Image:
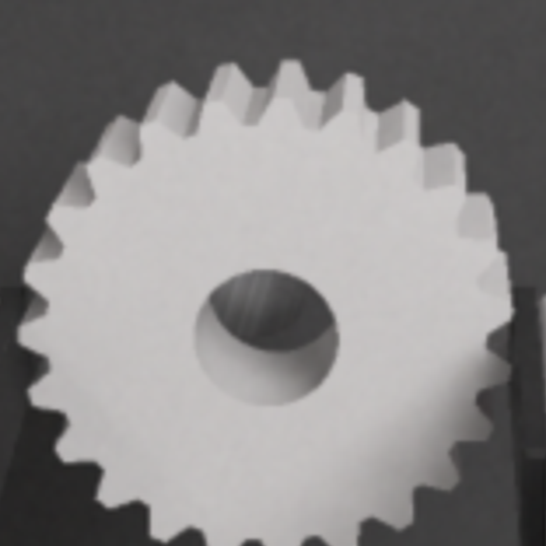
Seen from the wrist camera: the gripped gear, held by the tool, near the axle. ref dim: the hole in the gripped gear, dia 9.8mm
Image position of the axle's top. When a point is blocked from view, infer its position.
[254, 283]
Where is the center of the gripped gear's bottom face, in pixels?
[275, 287]
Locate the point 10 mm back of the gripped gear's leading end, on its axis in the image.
[267, 333]
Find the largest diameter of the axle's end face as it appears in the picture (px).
119
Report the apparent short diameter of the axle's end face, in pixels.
109
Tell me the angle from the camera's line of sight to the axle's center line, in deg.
22.1
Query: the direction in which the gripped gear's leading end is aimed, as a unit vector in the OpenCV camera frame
[0.00, -0.31, 0.95]
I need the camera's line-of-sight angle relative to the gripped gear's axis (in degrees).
18.2
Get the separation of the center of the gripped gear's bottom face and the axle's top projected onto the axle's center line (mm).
2.9
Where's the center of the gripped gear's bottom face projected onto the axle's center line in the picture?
[254, 298]
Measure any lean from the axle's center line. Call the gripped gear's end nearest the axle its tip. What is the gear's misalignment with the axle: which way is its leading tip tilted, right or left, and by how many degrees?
Right, 3.9 degrees
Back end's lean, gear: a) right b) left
b
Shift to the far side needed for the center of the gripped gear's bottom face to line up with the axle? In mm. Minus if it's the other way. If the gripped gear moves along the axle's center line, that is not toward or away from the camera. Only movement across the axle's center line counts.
0.8
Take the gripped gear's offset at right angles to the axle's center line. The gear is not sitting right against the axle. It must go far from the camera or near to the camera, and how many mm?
Far from the camera, by 0.8 mm.
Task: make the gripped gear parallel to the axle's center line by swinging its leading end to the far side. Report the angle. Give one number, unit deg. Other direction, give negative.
-4.3
